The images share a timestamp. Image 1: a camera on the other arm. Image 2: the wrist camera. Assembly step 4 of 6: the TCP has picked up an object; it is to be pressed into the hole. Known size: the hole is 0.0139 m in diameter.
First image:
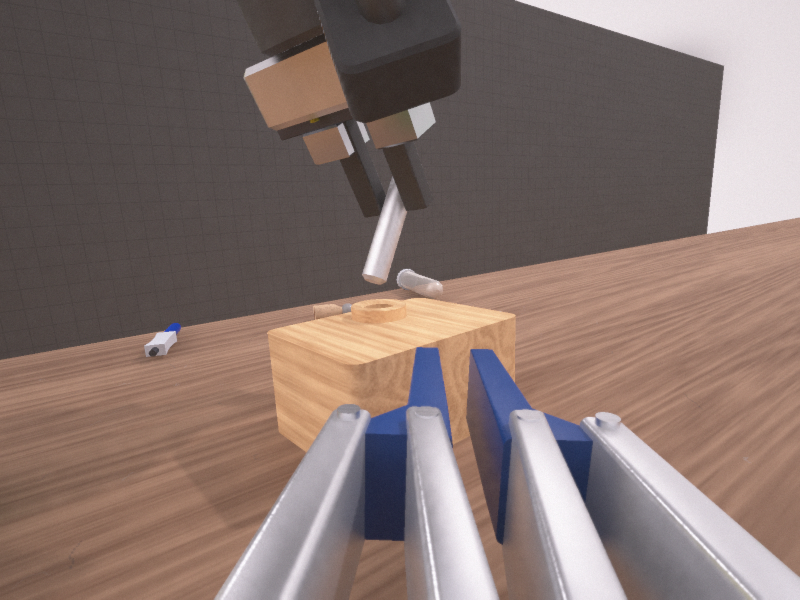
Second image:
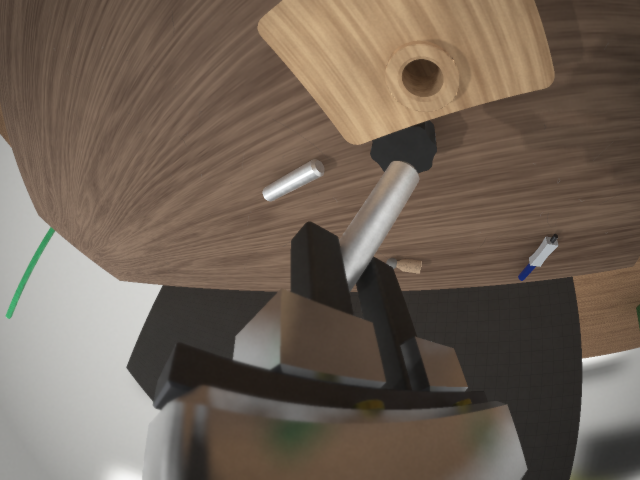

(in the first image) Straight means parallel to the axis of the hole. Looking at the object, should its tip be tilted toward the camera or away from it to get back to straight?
away
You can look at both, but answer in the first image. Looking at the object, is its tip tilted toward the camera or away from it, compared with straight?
toward
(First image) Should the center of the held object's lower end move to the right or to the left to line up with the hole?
right
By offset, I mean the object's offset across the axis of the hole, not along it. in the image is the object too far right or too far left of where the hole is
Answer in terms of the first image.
too far left
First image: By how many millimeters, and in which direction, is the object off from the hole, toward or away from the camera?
36 mm away from the camera
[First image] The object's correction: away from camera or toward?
Toward the camera.
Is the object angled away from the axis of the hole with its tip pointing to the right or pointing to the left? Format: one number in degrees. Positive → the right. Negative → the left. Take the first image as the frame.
-20
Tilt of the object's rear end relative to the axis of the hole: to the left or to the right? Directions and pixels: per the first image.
right
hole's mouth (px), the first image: (378, 304)
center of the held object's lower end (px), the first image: (373, 281)
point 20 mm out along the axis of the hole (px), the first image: (375, 259)
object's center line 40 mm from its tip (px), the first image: (394, 209)
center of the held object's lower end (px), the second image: (406, 169)
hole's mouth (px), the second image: (422, 79)
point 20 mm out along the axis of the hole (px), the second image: (426, 105)
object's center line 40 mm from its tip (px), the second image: (352, 254)
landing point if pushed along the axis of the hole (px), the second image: (406, 162)
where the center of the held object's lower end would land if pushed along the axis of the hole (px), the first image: (373, 290)
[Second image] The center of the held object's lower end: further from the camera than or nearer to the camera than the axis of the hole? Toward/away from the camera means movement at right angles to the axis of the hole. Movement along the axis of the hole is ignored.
further
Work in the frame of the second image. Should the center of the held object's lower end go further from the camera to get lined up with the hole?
no
